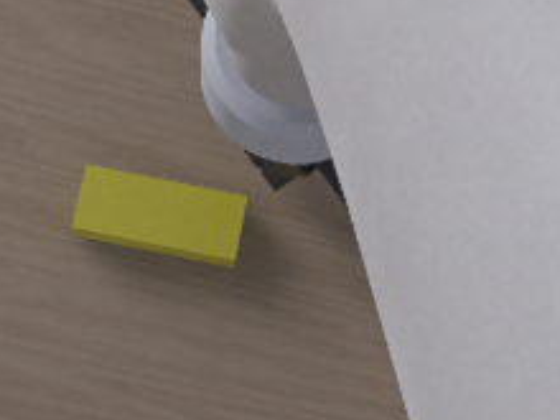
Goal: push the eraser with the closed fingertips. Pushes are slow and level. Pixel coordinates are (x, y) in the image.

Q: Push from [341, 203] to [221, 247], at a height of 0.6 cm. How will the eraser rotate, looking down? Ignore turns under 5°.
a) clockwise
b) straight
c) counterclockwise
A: a

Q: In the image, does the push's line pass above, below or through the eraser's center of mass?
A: Below it
